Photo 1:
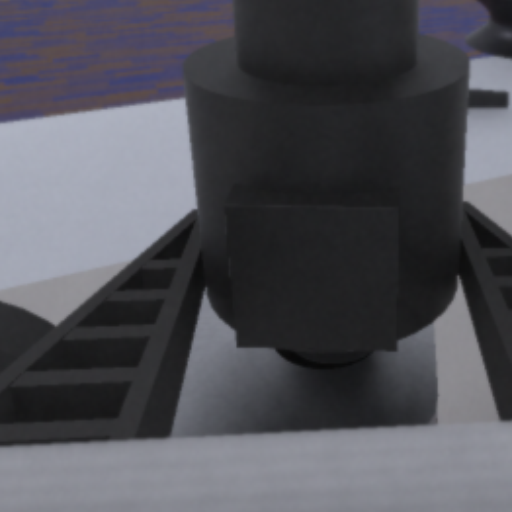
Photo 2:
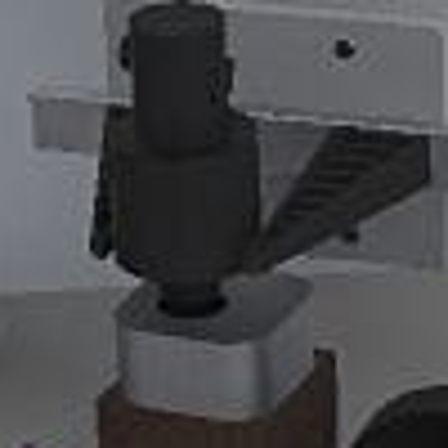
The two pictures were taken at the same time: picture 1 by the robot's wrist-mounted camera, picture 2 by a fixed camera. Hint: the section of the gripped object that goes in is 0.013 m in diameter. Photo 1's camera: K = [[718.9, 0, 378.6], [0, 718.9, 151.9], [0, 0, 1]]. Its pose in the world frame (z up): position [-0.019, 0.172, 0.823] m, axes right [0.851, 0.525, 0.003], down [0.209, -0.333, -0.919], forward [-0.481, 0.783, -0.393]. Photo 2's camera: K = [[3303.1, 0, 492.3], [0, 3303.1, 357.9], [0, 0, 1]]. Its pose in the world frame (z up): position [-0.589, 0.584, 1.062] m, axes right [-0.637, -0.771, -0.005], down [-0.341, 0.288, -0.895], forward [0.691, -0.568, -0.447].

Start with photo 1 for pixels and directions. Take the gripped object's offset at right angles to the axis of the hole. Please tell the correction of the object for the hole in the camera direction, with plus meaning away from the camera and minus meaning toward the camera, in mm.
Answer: +2 mm

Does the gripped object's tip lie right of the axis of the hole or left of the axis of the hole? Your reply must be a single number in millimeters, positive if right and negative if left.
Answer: 1

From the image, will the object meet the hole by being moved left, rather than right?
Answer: Yes

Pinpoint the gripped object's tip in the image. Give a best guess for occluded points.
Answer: (335, 332)

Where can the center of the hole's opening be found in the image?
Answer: (326, 332)

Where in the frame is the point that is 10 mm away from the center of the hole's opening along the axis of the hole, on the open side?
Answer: (324, 267)

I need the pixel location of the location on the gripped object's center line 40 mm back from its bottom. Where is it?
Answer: (327, 27)

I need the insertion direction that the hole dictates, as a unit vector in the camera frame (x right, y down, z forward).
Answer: [0.00, 0.92, 0.39]

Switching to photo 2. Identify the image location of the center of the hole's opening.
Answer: (192, 303)

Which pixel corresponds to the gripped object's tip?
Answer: (190, 291)

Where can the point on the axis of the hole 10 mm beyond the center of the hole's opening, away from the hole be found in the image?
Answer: (190, 260)

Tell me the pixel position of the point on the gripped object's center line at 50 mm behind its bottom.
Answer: (179, 69)

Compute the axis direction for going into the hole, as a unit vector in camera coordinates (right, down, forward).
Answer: [0.01, 0.89, 0.45]

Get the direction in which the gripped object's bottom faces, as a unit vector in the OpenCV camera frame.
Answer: [0.01, 0.89, 0.45]

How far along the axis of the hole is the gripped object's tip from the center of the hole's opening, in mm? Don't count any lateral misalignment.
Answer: 2 mm

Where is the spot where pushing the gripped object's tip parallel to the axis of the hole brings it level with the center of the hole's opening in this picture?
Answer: (191, 298)

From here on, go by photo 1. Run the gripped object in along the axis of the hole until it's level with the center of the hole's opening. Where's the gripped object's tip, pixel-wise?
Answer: (335, 342)
